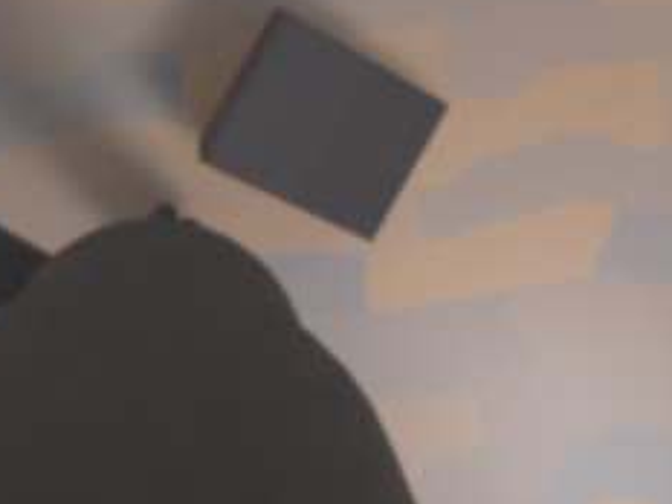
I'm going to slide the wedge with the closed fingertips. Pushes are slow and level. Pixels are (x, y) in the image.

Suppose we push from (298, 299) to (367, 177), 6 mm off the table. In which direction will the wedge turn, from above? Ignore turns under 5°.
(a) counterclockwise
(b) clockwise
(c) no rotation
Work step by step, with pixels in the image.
In the image, it goes mostly up.
The center of mass is at (302, 114).
The push's line passes right of the center of mass.
Pushing up, right of the center of mass, turns it counterclockwise.
Answer: a
